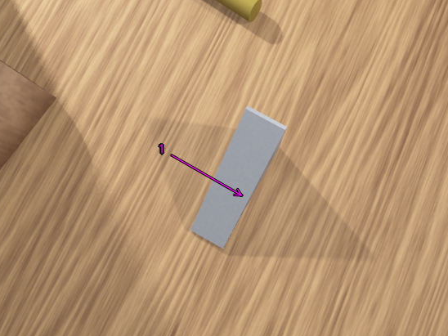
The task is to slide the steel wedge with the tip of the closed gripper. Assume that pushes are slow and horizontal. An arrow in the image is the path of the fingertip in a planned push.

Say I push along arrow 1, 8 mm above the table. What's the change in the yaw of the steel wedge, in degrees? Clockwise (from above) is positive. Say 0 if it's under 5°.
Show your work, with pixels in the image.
The push goes from (171, 155) to (241, 195).
In the image, it goes mostly right.
The center of mass is at (243, 169).
The push's line passes below the center of mass.
Pushing right, below the center of mass, turns it counterclockwise.
Answer: -43
